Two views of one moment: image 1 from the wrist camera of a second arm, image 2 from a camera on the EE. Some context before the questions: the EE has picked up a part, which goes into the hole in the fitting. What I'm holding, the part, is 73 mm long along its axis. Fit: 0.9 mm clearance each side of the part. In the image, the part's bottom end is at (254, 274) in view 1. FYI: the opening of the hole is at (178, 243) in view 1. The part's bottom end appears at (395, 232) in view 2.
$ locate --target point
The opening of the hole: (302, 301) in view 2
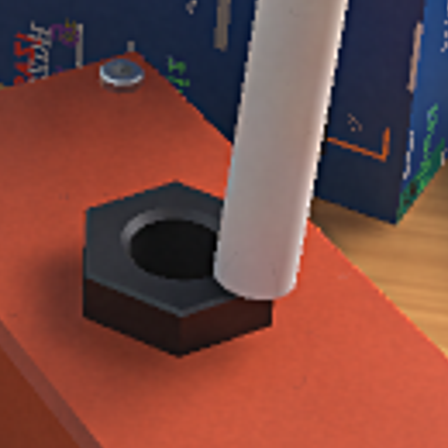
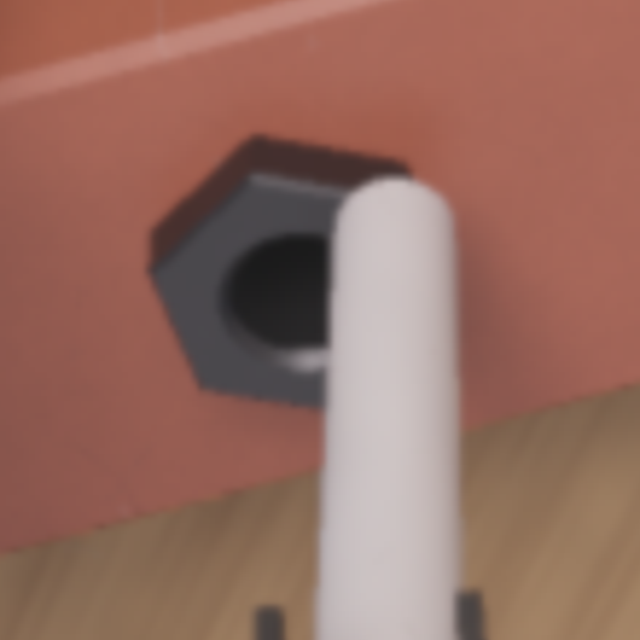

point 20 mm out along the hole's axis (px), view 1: (191, 70)
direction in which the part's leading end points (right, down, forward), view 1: [-0.07, 0.88, 0.47]
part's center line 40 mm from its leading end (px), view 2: (390, 598)
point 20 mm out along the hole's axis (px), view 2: (300, 491)
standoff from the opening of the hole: 0.5 mm
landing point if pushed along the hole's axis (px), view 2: (395, 228)
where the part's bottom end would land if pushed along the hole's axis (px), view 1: (254, 278)

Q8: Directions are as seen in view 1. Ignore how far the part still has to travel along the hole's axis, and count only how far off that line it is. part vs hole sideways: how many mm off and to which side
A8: 7.3 mm, right

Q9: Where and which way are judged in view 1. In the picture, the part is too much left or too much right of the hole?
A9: Too much right

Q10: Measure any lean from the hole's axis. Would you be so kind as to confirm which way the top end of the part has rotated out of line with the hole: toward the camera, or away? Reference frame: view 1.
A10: Away

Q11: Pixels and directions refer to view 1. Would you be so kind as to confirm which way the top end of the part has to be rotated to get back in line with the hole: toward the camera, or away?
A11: Toward

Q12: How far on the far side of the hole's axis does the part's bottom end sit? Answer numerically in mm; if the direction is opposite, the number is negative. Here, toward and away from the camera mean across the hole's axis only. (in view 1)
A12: -4.1

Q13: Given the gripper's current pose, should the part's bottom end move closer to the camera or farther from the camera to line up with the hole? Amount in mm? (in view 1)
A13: farther, 4.1 mm

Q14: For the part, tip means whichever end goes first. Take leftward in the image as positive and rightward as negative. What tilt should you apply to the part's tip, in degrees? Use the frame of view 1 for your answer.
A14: -4°

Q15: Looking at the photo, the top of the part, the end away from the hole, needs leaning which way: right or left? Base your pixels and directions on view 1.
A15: left
